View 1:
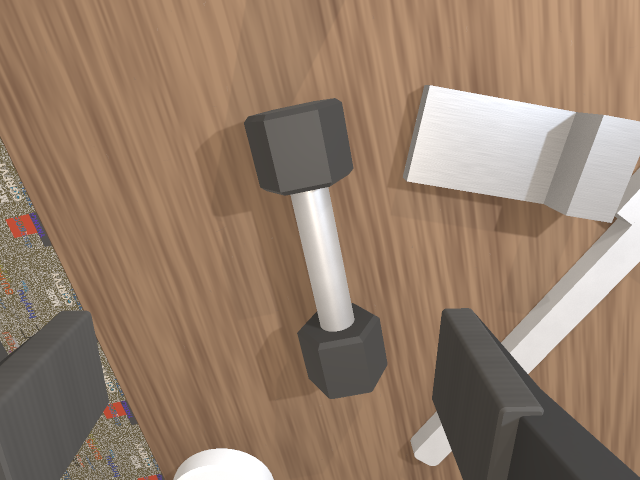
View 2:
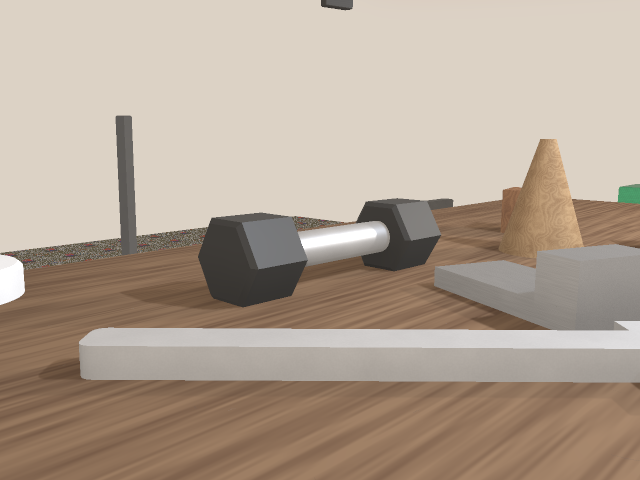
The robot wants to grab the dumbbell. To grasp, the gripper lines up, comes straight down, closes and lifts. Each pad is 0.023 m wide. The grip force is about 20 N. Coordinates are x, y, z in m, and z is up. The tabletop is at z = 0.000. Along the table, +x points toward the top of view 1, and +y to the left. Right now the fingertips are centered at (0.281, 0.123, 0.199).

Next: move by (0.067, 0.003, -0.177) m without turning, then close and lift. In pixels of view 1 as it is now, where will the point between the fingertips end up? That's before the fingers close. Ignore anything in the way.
(288, 73)

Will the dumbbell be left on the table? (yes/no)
yes

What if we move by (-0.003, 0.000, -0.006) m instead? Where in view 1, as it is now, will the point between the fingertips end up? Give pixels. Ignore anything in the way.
(272, 351)

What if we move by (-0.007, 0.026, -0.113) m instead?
(238, 232)

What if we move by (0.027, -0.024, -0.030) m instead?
(362, 212)

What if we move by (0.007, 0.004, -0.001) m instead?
(254, 327)

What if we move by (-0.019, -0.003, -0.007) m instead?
(286, 400)
